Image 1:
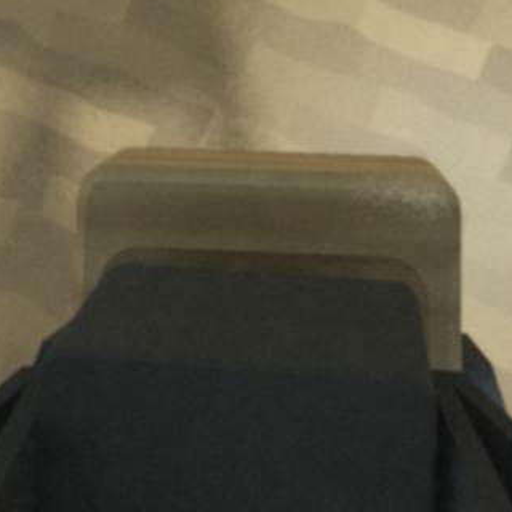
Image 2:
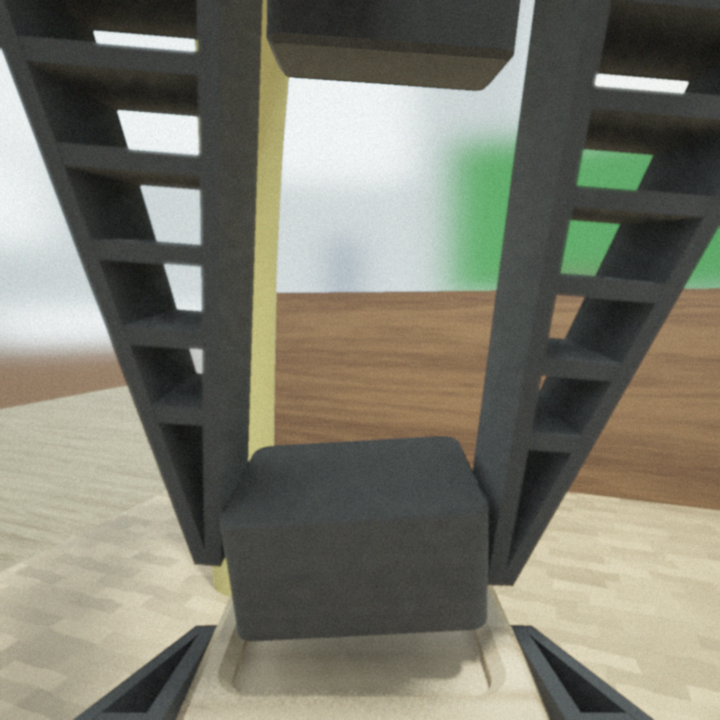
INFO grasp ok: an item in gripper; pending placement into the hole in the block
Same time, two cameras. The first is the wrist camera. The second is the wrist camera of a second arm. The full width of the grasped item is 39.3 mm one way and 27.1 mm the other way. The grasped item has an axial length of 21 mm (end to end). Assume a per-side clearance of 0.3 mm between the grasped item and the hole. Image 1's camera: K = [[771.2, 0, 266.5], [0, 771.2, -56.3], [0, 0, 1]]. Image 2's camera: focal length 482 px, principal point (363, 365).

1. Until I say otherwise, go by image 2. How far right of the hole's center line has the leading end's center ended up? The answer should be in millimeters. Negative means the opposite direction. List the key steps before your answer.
Leading end at (362, 577), hole at (362, 621)
Gap along the axis ≈ 6.8 mm
Pushed straight in, it lands at (362, 611)
Its miss has a component of 0.1 px left
Scale that way ≈ 5.62 px/mm
Offset = 0.1 / 5.62 = 0.0 mm
So: 0.0
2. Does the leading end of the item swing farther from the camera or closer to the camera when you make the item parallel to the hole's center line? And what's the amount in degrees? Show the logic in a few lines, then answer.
If it were straight, the item would be seen about 57° from end-on
It's seen about 51° from end-on
Its back end leans 57 - 51 = 6° closer to the camera, so its leading end points farther from the camera
So: Closer, 6 degrees
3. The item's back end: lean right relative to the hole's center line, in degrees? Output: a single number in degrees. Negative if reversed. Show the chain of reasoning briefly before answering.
Leading end at (362, 577)
20 mm back along its center line: (354, 475)
If it were straight, that would be at (361, 470)
The difference has a component of 7.2 px left
At about 5.89 px/mm, that's 7.2 / 5.89 = 1.2 mm
Its back end leans asin(1.2 / 20) = 3° that way, so its leading end points right
So: -3
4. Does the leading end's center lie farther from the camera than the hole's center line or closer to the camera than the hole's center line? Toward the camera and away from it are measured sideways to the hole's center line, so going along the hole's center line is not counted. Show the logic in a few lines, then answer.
Image 2: leading end at (362, 577), hole at (362, 621)
Image 1: leading end at (256, 379), hole at (259, 376)
Let g be the gap along the axis, d the offset away from image 2's camera, and s the offset to the right in image 2
s ≈ 0.0 mm
In image 2 it looks 7.0 mm out along the axis: 0.8 g + 0.6 d = 7.0
In image 1 it looks 0.4 mm out along the axis: 0.41 g - 0.91 d - 0.11 s = 0.4
Solving: g = 6.8 mm, d = 2.6 mm
So: Farther
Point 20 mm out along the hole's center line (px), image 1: (247, 464)
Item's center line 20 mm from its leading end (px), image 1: (228, 498)
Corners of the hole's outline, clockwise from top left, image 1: (113, 260), (413, 273), (412, 497), (104, 479)
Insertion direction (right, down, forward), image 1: [0.06, 0.09, 0.99]
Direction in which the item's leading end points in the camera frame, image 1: [0.12, -0.02, 0.99]
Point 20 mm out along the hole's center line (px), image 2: (362, 514)
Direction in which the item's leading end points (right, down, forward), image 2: [0.06, 0.96, 0.26]
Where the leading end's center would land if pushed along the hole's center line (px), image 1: (259, 355)
